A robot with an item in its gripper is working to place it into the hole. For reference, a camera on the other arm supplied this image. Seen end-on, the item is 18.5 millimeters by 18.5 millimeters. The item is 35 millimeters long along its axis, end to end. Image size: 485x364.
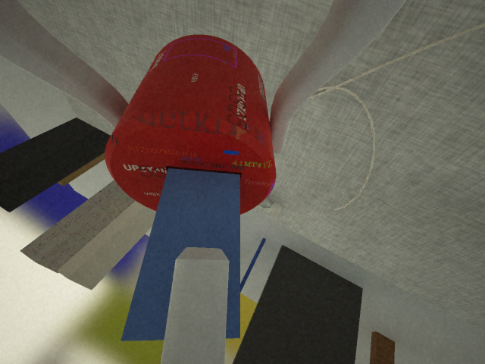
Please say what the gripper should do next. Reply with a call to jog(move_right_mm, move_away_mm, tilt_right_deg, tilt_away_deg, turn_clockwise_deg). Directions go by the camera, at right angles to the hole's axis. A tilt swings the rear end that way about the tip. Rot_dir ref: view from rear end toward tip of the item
jog(-0.1, 0.0, 0, 0, 0)
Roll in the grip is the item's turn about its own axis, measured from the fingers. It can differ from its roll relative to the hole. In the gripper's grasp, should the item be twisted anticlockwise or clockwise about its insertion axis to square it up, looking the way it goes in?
Clockwise
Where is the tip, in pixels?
[205, 191]
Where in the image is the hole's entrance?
[204, 190]
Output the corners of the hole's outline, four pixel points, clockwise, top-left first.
[165, 165], [241, 172], [233, 208], [174, 205]
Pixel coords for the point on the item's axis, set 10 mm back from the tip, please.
[201, 221]
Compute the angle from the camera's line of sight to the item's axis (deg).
56.0 degrees
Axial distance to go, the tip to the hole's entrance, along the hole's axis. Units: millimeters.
0.2 mm
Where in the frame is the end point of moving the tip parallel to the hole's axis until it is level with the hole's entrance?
[205, 190]
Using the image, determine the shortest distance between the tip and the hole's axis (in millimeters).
0.1 mm
